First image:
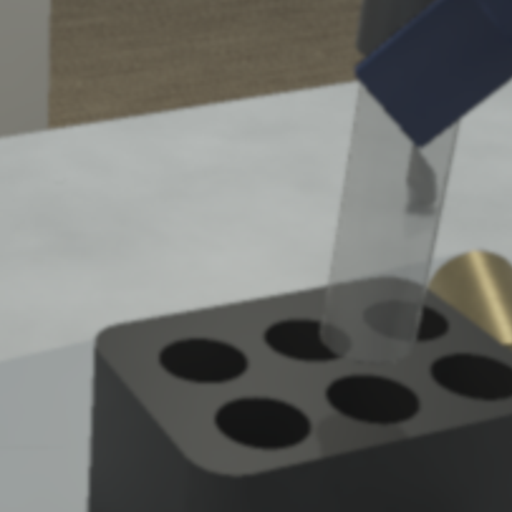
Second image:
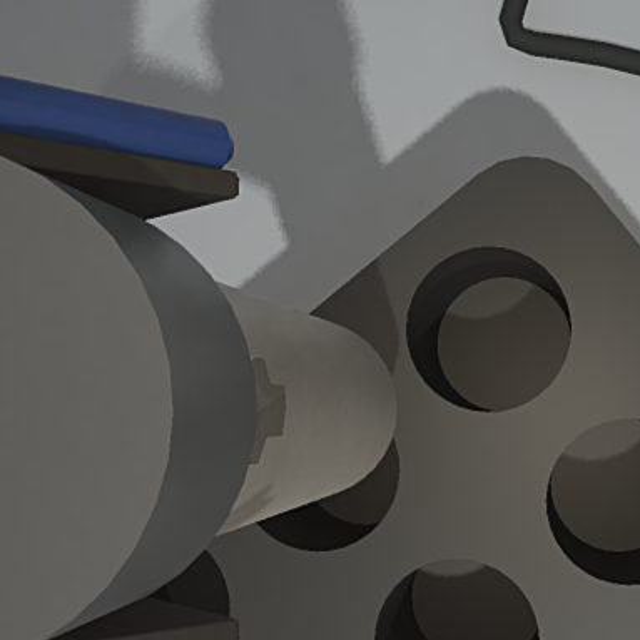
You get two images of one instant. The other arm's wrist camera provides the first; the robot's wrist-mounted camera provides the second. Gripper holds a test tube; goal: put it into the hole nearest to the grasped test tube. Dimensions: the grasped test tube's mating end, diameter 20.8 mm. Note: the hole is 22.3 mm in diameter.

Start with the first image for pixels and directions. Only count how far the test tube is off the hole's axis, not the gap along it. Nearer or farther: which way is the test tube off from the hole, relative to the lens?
Nearer
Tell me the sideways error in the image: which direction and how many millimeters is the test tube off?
Left, 3.7 mm
